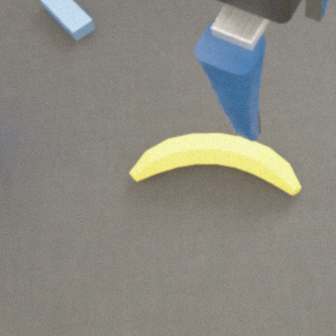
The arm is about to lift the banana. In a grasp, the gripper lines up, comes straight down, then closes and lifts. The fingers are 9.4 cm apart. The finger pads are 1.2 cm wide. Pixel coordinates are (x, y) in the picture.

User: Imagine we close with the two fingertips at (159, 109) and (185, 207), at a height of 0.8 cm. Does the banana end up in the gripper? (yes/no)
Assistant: yes
